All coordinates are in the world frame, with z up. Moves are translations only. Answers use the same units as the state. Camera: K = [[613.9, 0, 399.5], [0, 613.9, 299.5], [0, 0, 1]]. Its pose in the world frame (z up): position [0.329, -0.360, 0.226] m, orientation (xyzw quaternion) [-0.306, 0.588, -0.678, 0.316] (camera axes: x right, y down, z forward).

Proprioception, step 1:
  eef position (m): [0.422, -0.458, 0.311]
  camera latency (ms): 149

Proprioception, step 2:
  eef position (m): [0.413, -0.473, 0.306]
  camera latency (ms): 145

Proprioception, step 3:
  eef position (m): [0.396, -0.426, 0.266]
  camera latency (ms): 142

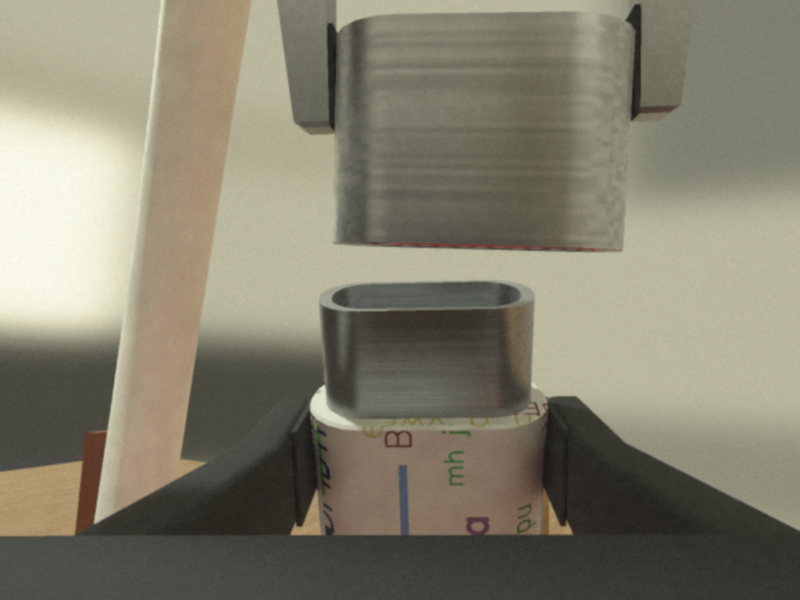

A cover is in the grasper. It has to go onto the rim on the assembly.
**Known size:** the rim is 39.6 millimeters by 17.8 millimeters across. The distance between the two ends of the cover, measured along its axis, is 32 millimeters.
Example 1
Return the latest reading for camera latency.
142 ms

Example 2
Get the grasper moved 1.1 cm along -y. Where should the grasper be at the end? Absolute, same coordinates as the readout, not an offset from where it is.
[0.396, -0.437, 0.266]

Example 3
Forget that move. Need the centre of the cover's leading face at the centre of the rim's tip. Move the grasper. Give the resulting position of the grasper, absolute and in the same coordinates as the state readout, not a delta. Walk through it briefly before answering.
Now at [0.396, -0.426, 0.266]
Move by [0.016, -0.004, -0.006]
x: 0.396 + 0.016 = 0.412
y: -0.426 - 0.004 = -0.430
z: 0.266 - 0.006 = 0.260
=> [0.412, -0.430, 0.260]

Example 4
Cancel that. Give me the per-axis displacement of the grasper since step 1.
[-0.026, 0.032, -0.045]
